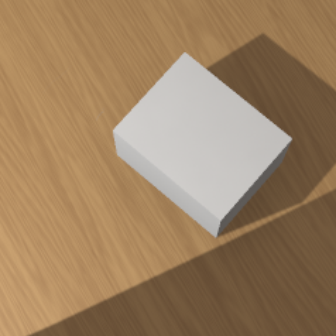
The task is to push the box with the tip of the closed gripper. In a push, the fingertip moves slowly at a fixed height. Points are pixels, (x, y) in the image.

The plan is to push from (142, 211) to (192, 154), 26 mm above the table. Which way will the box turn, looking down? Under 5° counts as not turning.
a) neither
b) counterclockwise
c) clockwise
a
